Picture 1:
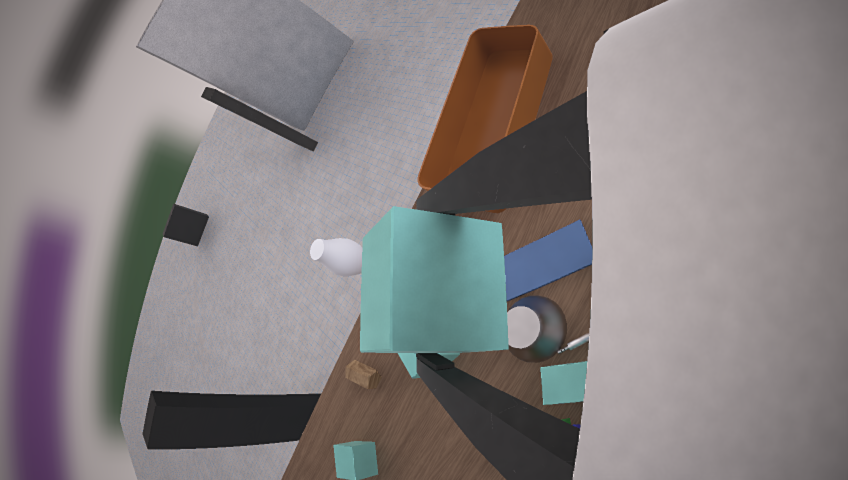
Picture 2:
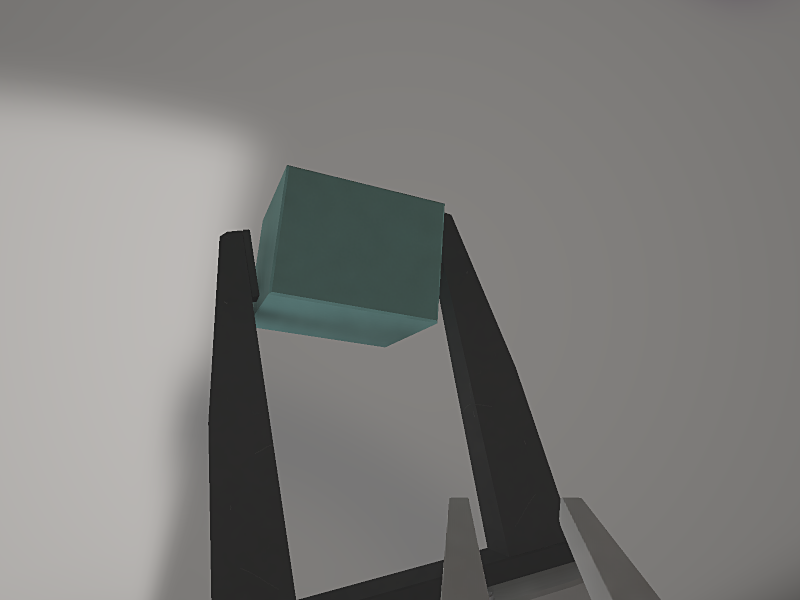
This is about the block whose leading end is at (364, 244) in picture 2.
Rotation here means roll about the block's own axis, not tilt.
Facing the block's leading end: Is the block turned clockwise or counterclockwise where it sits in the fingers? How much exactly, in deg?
16.0 degrees clockwise
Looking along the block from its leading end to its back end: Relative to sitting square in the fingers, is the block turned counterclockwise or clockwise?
clockwise
